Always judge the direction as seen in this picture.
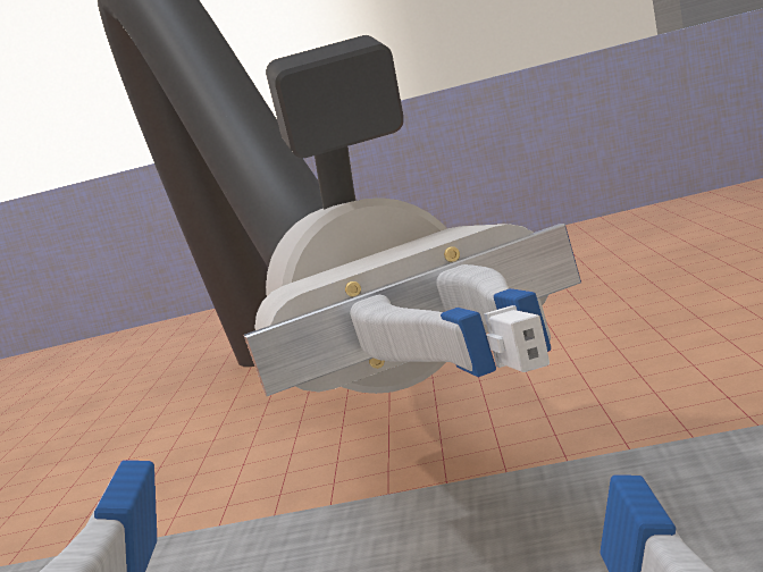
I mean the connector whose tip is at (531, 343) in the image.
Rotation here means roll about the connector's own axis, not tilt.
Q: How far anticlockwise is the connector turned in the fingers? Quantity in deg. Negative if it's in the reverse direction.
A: -4
